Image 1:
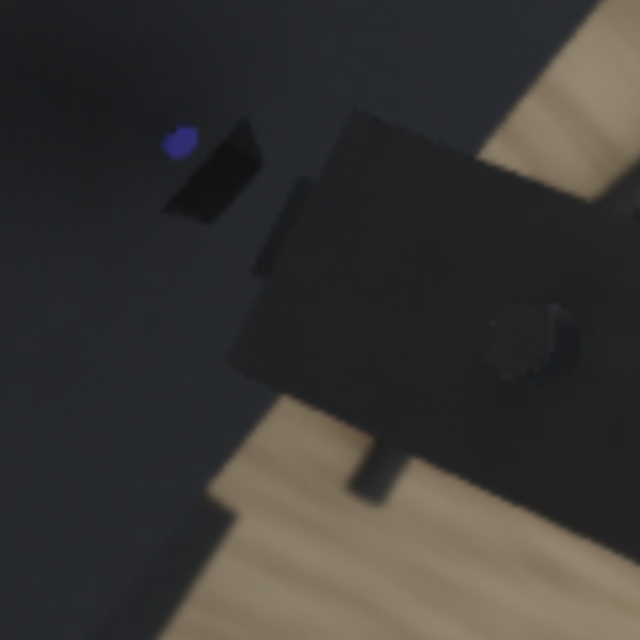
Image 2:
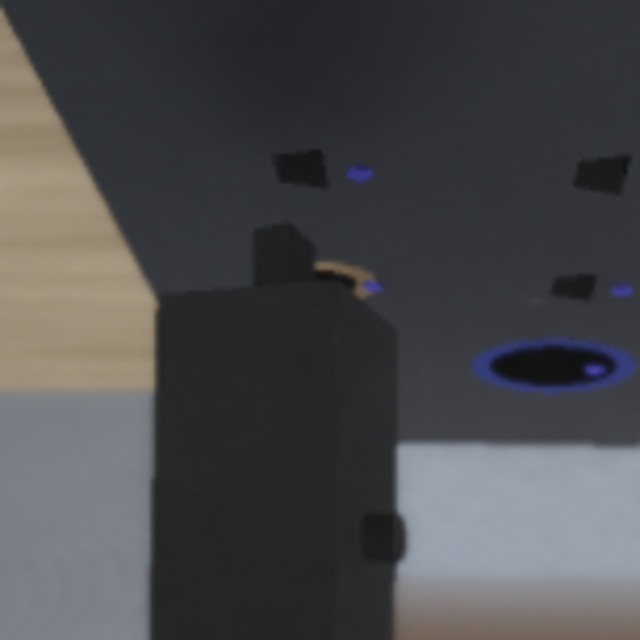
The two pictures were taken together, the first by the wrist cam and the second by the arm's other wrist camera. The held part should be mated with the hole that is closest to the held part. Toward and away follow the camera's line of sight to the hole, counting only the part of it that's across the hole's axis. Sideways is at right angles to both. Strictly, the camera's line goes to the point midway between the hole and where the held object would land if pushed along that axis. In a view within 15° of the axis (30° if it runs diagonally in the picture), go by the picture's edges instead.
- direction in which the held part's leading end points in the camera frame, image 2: [0.00, -0.99, 0.12]
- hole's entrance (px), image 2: (300, 169)
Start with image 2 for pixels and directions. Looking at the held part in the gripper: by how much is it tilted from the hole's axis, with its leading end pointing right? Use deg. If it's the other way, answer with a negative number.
-1.7
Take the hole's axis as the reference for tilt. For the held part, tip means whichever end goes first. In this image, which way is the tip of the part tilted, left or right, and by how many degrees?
Left, 1.7 degrees
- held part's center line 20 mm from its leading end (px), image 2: (280, 472)
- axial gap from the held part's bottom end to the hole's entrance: 6 mm
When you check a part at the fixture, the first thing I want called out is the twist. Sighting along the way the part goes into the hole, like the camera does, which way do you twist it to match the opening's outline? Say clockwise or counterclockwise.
clockwise
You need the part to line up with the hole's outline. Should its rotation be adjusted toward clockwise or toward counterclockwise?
It should be adjusted toward clockwise.
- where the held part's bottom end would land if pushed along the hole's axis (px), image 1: (228, 191)
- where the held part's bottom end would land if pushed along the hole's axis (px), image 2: (286, 167)
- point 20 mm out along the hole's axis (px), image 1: (446, 309)
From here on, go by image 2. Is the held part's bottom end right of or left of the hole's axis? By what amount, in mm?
1 mm left
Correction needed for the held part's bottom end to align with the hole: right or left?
right
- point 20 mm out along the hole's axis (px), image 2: (290, 396)
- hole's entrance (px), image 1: (221, 179)
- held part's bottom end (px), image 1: (292, 229)
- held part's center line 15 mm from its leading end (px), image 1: (476, 308)
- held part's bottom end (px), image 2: (283, 235)
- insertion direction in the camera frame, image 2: [0.02, -0.98, 0.21]
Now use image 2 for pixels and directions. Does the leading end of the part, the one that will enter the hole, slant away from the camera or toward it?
toward
